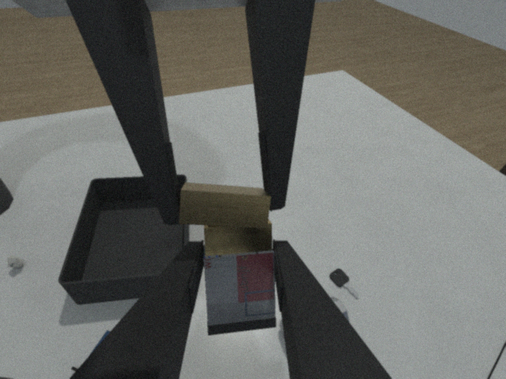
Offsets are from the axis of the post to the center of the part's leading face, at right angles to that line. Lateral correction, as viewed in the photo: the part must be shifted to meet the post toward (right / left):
Right
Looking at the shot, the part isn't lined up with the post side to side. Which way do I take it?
Right
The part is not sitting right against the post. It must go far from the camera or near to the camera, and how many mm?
Far from the camera, by 4.9 mm.
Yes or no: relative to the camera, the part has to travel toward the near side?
No
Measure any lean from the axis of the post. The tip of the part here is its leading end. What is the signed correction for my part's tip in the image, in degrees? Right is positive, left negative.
7°
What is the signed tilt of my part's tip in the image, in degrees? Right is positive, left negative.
-7°
